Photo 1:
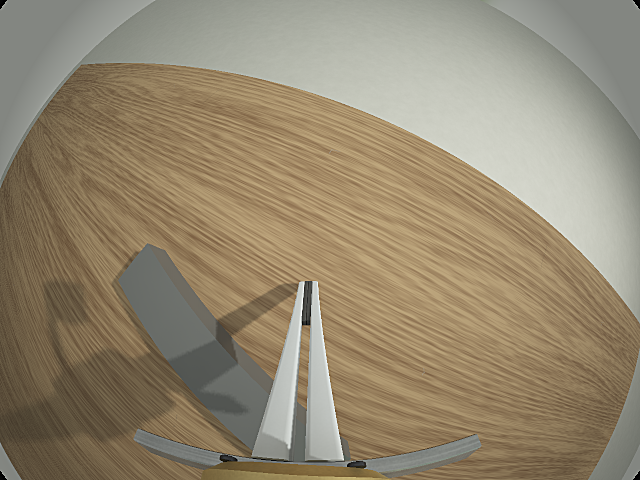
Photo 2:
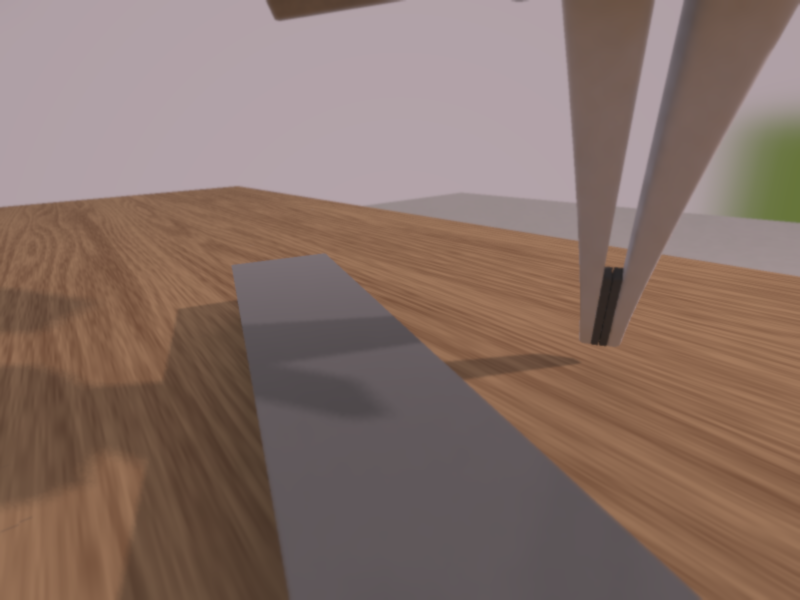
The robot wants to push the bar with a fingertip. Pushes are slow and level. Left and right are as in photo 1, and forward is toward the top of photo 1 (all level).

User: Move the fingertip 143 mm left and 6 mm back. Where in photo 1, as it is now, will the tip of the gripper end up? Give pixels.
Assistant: (138, 282)

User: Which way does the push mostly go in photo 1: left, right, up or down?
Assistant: left

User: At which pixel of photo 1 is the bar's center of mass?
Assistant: (218, 371)

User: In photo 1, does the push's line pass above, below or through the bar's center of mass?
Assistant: Above it

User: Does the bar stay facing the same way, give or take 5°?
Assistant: No
